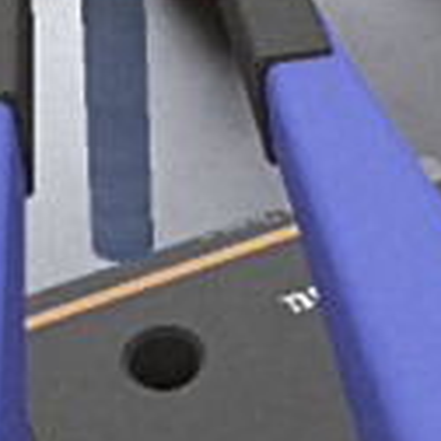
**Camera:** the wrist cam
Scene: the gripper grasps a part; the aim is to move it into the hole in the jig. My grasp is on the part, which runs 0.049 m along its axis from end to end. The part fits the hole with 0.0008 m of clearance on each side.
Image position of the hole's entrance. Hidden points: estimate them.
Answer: (163, 357)
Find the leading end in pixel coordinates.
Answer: (122, 246)
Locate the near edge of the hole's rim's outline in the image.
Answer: (168, 386)
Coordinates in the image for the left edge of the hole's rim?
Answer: (127, 362)
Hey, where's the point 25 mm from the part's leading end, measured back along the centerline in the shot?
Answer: (114, 41)
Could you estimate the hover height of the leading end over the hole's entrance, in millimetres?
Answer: 17 mm
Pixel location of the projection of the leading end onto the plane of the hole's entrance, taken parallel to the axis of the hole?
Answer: (140, 361)
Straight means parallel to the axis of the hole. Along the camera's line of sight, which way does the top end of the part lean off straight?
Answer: Away from the camera
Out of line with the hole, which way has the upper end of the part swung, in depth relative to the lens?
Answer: Away from the lens
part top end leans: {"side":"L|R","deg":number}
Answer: {"side":"R","deg":6}
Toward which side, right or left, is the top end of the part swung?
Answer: right
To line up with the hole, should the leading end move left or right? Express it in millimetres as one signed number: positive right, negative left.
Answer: 3
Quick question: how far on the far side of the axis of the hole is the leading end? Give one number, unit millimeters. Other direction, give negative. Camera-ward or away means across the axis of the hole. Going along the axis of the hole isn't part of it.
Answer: 0
